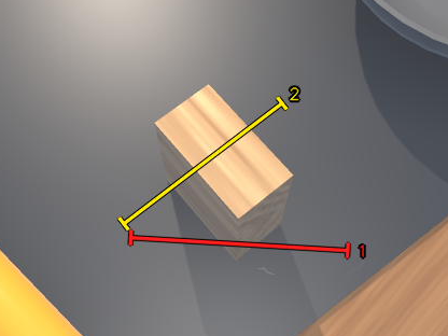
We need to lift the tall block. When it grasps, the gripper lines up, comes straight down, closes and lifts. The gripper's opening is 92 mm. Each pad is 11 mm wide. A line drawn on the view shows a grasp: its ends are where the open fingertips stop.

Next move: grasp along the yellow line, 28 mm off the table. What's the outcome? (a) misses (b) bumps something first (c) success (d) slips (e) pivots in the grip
c
